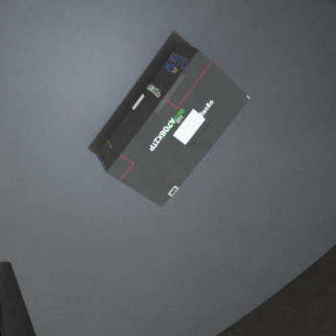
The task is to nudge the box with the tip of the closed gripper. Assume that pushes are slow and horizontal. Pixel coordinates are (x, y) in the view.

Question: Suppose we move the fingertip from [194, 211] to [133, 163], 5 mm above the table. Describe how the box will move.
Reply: It slides, and turns clockwise by about 30° (seen from above).
